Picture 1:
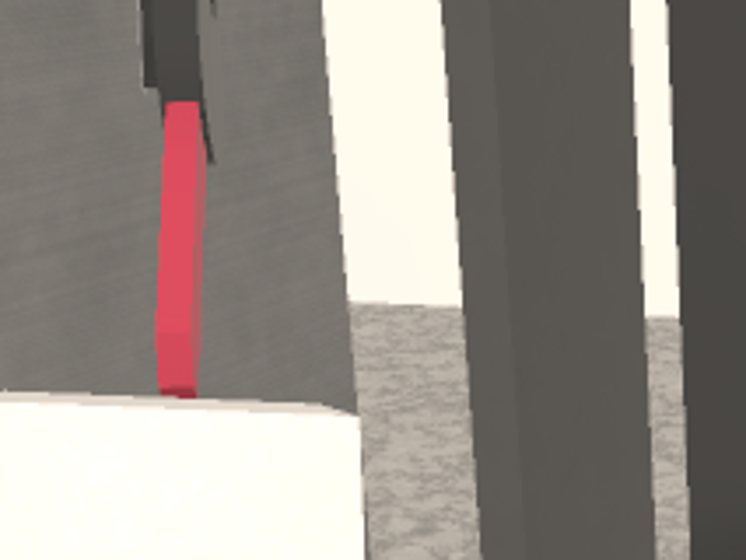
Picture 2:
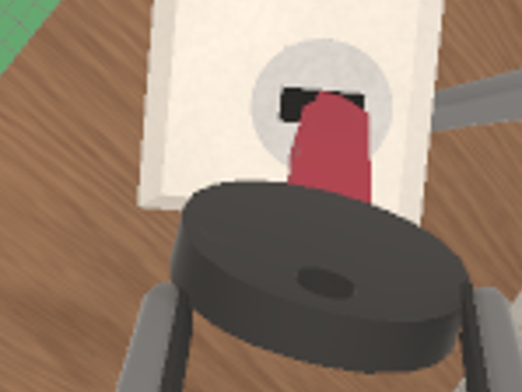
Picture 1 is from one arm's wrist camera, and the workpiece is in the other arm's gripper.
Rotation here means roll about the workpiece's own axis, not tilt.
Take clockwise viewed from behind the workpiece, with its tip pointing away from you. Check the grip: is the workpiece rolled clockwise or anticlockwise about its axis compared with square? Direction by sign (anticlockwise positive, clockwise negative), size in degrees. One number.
-14

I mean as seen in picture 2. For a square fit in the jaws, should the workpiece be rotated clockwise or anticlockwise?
Anticlockwise

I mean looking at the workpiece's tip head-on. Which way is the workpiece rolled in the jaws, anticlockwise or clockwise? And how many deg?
Anticlockwise, 14°
